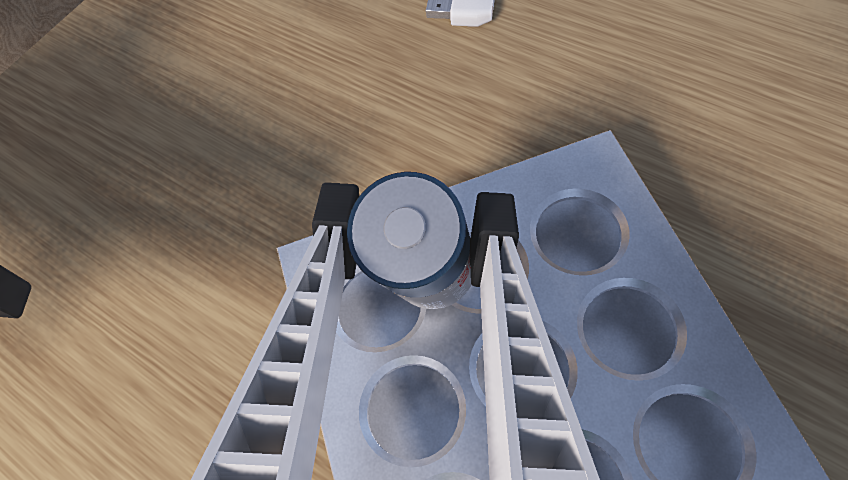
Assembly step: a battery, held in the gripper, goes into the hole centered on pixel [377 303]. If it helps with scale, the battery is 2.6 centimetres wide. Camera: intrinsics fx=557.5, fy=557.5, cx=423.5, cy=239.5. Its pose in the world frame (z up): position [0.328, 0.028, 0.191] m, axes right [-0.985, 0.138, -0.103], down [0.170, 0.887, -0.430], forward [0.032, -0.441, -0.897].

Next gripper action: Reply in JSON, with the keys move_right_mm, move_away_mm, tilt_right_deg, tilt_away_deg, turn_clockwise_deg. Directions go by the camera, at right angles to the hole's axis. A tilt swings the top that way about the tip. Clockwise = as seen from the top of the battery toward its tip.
{"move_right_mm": -19.7, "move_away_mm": -2.2, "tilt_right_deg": 6, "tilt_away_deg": 12, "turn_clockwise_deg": 0}
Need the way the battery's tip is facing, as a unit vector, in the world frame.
[-0.07, -0.23, -0.97]
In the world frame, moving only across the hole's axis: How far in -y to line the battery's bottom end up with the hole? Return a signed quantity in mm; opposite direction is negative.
-6.3
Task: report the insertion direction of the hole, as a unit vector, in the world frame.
[0.00, 0.00, -1.00]
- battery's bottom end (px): [432, 266]
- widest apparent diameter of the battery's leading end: 86 px
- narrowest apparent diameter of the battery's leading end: 84 px
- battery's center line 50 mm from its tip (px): [405, 228]
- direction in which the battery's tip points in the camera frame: [0.13, 0.21, 0.97]
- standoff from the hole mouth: 6.9 mm
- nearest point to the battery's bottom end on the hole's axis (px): [373, 295]
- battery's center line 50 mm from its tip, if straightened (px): [412, 178]
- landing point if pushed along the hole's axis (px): [434, 274]
